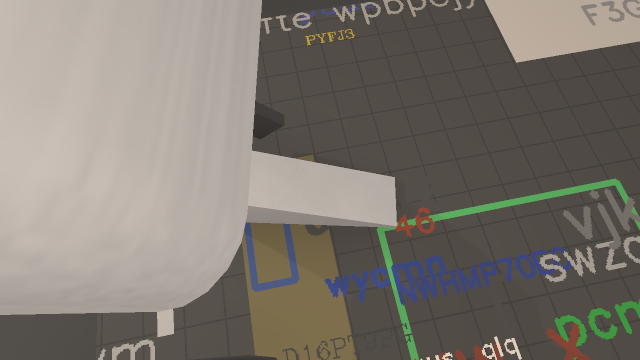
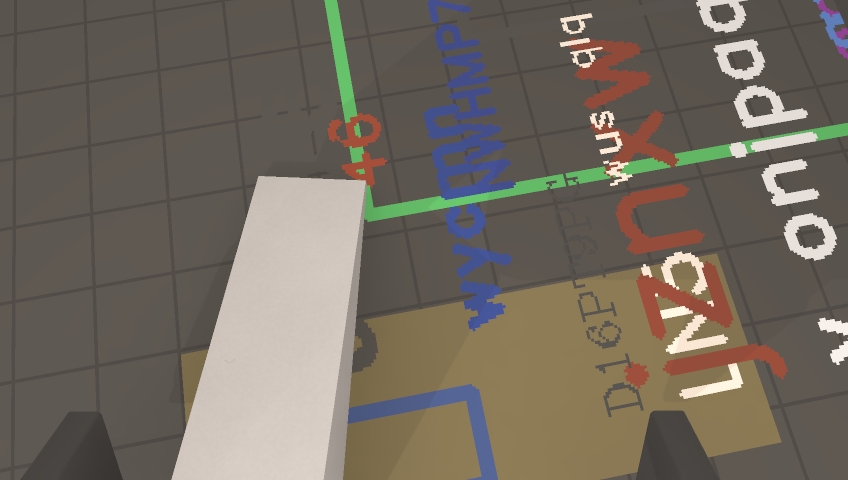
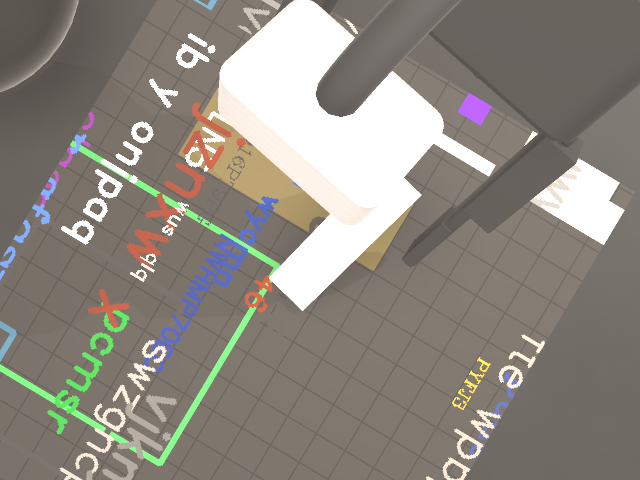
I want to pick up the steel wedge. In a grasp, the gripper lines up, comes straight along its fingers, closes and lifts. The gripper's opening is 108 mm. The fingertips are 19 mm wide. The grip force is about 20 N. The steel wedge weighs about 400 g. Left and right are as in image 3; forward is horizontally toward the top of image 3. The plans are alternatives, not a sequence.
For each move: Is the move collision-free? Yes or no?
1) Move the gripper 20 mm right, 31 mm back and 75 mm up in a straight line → Yes
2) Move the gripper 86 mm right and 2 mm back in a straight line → Yes
